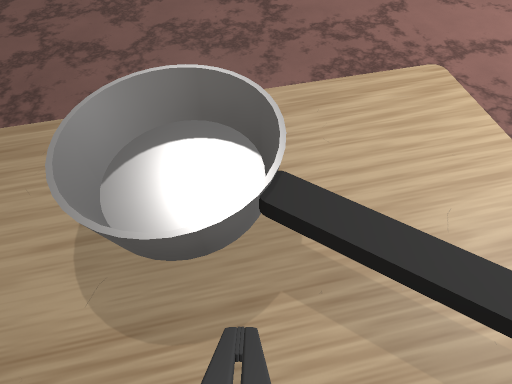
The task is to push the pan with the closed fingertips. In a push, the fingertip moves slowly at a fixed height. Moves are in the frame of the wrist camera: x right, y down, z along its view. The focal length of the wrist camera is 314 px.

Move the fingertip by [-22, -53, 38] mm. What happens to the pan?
It slides along with almost no turn.
